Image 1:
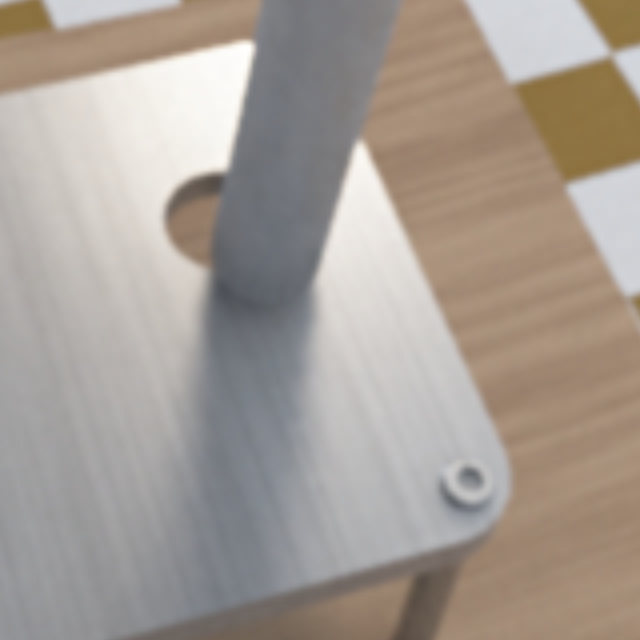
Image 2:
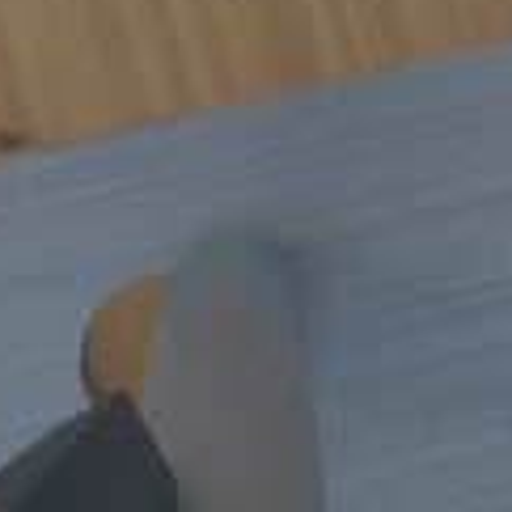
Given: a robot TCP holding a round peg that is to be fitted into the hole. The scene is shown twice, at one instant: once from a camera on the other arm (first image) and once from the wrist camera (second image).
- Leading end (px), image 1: (265, 253)
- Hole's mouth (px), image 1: (224, 219)
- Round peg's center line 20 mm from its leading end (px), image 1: (290, 157)
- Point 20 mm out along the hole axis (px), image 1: (237, 113)
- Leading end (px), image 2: (230, 314)
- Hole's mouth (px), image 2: (161, 357)
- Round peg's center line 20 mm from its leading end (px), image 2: (229, 375)
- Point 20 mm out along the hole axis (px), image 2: (134, 433)
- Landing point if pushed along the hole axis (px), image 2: (232, 308)
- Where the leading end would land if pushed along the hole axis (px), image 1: (264, 262)
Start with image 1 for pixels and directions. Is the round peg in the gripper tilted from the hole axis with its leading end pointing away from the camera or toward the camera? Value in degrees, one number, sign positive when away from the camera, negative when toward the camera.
3.3
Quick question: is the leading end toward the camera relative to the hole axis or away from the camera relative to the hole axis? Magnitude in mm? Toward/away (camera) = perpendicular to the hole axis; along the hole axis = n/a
Toward, 5 mm
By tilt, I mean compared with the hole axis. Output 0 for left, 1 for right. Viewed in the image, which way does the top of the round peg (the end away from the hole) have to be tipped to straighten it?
0
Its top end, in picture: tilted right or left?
right
